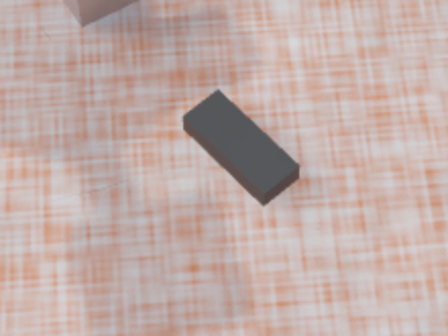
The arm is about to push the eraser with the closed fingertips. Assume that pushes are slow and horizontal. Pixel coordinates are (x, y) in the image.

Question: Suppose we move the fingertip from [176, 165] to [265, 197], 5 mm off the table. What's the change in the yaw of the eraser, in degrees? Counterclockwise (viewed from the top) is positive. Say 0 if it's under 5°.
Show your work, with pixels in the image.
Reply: In the image, it goes mostly right.
The center of mass is at [240, 147].
The push's line passes below the center of mass.
Pushing right, below the center of mass, turns it counterclockwise.
Answer: 17
